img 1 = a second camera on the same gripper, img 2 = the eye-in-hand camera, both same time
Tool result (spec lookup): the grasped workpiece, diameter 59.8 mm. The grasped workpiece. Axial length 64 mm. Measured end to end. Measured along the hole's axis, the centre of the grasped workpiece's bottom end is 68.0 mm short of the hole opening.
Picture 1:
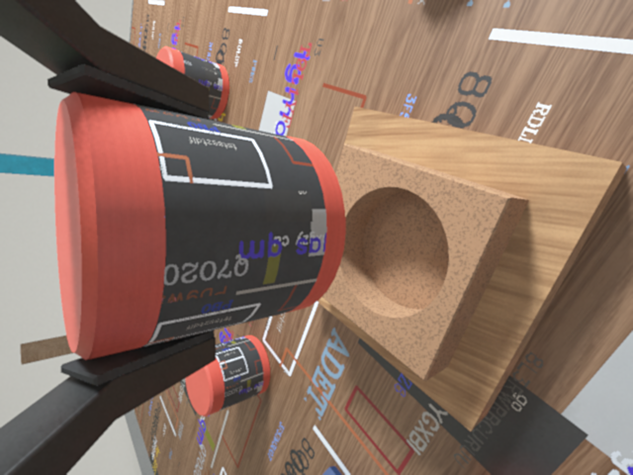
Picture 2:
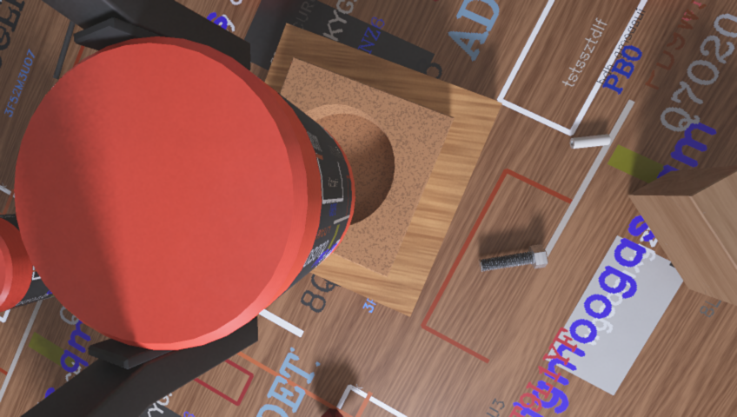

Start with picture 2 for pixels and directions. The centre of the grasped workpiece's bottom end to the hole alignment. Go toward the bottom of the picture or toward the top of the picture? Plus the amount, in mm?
up, 15 mm

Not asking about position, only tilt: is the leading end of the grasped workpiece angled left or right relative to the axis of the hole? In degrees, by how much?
left, 1°

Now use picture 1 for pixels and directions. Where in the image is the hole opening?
(385,252)

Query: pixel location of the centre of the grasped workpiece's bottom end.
(288,224)

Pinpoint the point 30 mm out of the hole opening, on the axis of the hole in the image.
(346,256)

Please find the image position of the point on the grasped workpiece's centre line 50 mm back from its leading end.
(132,227)

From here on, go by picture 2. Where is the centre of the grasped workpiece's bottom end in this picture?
(274,194)

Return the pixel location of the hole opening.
(333,166)

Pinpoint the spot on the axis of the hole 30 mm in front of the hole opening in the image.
(318,161)

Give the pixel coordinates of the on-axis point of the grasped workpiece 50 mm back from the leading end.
(192,195)

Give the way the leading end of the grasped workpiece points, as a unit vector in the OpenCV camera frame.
[0.11, -0.04, 0.99]

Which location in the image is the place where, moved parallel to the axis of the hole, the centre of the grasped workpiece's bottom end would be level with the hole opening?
(322,193)

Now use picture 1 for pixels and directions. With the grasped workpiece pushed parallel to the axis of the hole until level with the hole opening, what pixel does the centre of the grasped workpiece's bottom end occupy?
(396,223)

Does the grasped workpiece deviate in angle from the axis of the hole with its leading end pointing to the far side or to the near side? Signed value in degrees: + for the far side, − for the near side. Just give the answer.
-1
